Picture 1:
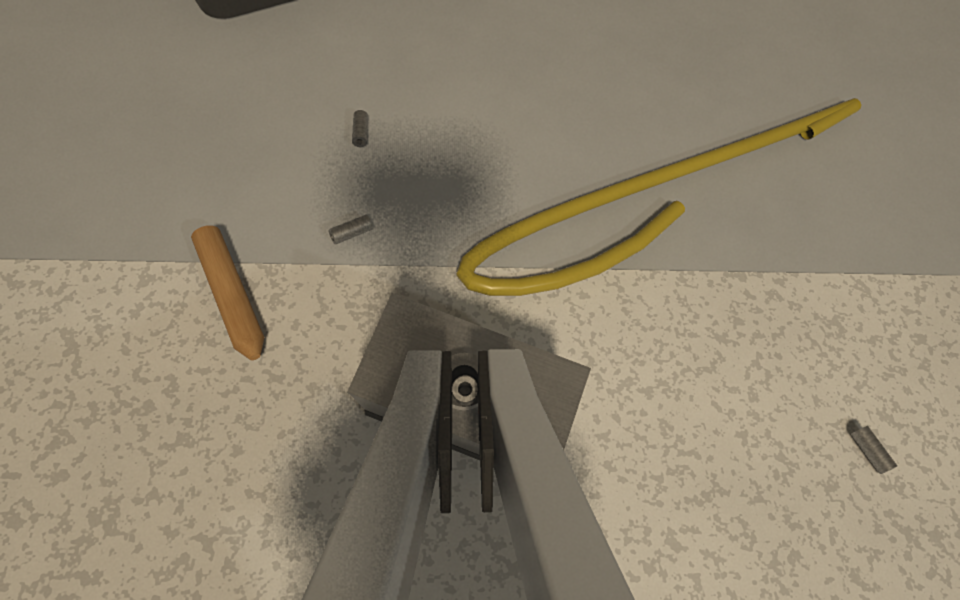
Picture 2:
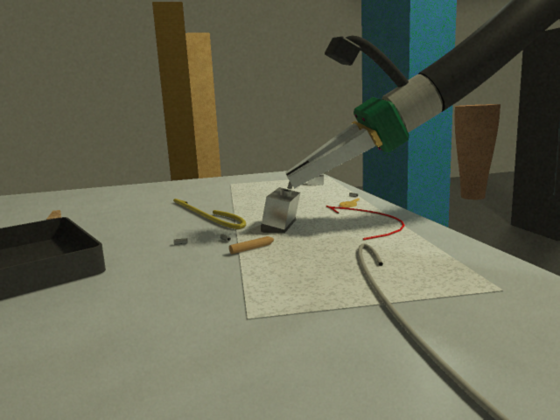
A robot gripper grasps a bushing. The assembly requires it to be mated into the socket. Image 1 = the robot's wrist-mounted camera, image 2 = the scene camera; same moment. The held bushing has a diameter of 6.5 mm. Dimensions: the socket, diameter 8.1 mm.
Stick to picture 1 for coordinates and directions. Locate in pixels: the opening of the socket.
(464, 379)

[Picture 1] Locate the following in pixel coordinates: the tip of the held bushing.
(465, 393)

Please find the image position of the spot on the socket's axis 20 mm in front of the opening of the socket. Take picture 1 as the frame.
(465, 364)

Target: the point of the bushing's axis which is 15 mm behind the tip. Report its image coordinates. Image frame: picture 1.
(465, 389)

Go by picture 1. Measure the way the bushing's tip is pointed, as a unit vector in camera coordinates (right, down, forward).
[-0.02, 0.20, 0.98]

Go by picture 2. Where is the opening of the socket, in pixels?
(286, 190)

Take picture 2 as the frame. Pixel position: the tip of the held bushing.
(289, 188)

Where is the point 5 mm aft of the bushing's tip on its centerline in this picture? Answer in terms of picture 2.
(290, 185)

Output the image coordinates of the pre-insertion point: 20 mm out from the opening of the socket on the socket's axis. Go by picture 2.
(288, 175)

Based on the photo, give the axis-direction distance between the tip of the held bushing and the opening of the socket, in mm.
2.8 mm

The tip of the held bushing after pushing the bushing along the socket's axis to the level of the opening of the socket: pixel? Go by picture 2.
(289, 190)

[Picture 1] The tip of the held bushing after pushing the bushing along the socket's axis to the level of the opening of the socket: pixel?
(465, 394)

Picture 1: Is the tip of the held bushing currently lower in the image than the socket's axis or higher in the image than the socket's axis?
Lower

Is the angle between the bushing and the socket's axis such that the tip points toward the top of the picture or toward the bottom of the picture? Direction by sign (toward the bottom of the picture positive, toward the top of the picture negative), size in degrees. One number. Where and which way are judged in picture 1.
-6

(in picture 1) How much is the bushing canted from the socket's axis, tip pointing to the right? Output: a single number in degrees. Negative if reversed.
1

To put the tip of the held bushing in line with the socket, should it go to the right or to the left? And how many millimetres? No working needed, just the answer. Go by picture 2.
Left, 4.1 mm
